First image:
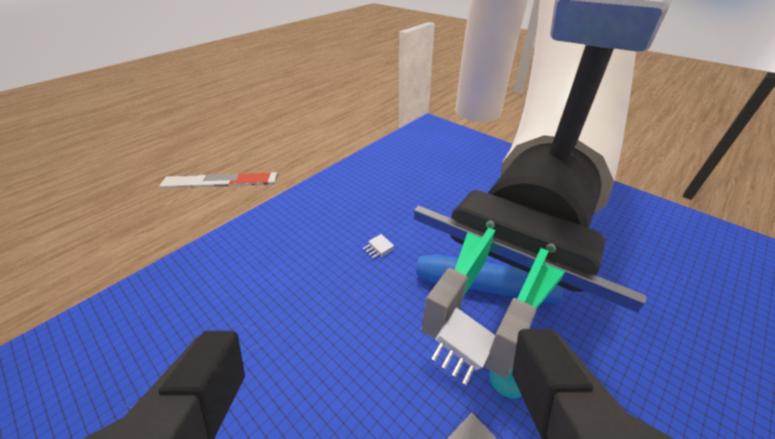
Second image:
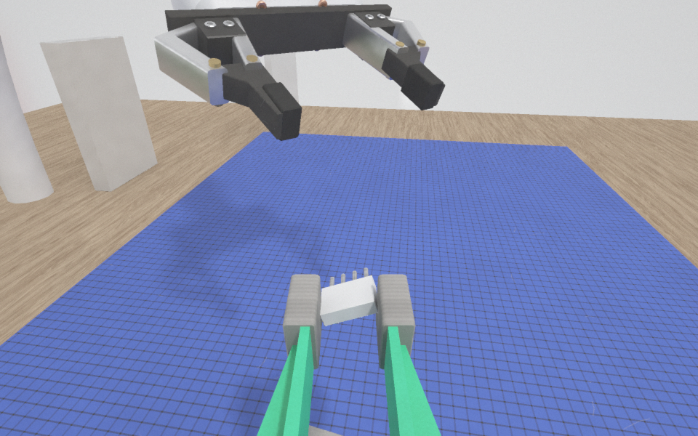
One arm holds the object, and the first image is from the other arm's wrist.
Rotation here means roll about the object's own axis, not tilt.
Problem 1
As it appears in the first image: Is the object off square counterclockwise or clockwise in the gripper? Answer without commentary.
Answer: Clockwise
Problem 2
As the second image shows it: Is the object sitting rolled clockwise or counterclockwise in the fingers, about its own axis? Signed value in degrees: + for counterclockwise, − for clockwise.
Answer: 18
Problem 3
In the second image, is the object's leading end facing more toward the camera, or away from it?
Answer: Away
